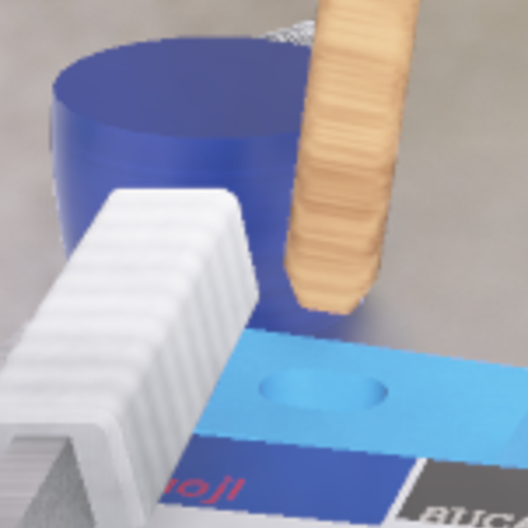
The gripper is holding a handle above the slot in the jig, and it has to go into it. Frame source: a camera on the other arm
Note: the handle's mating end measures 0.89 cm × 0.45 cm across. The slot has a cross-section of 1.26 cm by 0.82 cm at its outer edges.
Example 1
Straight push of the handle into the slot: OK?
No. Swing the handle's rear end 7° to the left and 4° further from the camera, pivoting on its leading end. Roll it 12° clockwise, as seen from its rear end. Move the handle 2 mm further from the camera. Then guide it straight in.

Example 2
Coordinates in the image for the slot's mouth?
[323, 389]

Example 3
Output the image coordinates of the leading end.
[326, 304]

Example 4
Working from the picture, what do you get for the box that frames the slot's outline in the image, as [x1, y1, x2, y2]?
[259, 368, 387, 412]

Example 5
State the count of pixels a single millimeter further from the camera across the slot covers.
4.6

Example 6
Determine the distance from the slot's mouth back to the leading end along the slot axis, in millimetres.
10 mm

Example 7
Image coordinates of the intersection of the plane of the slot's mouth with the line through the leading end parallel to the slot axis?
[327, 399]

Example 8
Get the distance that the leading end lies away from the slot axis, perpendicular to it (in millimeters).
2 mm
